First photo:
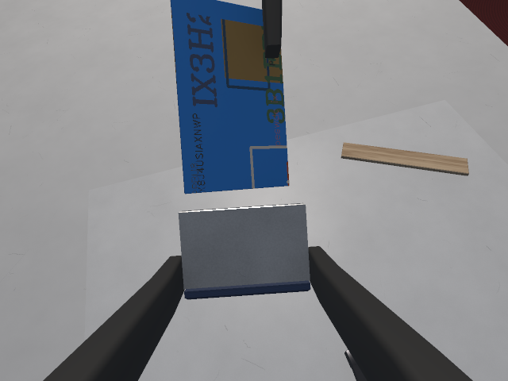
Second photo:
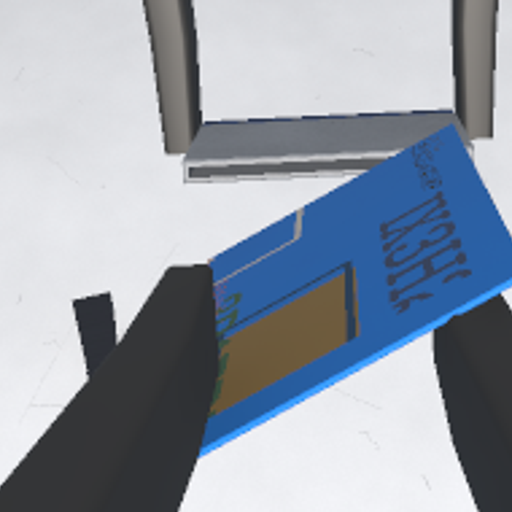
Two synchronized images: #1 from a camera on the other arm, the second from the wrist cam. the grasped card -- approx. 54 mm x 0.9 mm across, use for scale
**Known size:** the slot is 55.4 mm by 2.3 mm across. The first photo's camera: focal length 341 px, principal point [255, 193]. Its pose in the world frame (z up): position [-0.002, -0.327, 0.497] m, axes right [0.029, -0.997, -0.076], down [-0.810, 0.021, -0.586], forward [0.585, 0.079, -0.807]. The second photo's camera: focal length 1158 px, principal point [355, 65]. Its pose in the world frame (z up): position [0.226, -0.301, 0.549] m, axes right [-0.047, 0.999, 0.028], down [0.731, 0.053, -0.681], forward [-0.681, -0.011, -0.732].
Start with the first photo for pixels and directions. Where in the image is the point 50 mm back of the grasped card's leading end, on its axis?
[233, 82]

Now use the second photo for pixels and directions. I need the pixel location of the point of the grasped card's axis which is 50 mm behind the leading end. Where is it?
[330, 281]

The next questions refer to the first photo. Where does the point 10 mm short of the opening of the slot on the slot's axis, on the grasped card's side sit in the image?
[240, 185]

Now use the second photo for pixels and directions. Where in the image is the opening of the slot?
[328, 165]

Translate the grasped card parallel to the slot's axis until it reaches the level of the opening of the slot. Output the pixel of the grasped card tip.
[330, 183]

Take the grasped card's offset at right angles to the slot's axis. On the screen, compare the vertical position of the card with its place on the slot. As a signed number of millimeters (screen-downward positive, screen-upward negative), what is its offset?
+4 mm

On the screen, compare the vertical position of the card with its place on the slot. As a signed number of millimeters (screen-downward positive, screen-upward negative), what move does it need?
-4 mm

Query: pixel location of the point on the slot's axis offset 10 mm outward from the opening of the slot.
[328, 178]

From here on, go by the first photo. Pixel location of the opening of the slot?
[242, 207]

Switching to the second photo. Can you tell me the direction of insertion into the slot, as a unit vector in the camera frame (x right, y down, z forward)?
[-0.02, -0.15, 0.99]

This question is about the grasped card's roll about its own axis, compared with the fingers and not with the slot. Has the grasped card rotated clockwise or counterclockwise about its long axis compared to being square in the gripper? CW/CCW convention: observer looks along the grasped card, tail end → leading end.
Counterclockwise

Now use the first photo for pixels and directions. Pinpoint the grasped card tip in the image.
[240, 189]

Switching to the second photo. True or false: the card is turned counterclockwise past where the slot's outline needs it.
True

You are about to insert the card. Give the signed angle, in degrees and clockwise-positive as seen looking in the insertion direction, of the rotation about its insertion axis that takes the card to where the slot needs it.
+27.0°

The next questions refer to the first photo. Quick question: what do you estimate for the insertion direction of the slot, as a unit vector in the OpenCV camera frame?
[0.06, 1.00, 0.04]

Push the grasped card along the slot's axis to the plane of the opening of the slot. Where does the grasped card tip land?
[242, 206]

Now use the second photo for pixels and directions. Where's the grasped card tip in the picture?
[330, 193]

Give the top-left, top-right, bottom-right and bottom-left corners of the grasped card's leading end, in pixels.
[214, 256], [446, 126], [448, 130], [216, 260]

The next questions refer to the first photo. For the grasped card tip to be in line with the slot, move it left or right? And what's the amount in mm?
0 mm
